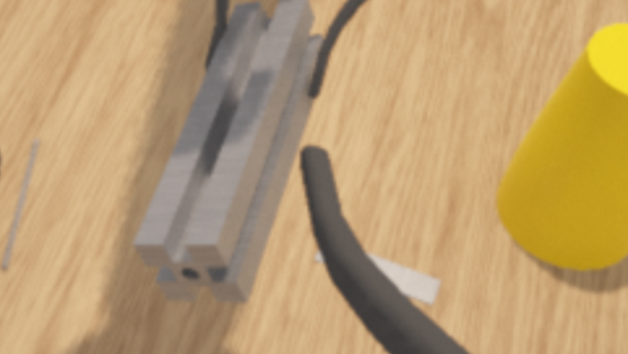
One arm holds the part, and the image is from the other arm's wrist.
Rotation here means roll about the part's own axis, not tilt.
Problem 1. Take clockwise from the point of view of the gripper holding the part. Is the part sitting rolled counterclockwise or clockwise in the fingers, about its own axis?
Clockwise
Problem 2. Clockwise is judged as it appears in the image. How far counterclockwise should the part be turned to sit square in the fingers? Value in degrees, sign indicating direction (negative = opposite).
-24.8
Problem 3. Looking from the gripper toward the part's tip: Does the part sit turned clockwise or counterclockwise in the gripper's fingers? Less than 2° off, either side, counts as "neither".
Clockwise
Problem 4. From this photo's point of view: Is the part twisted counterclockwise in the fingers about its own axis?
Yes
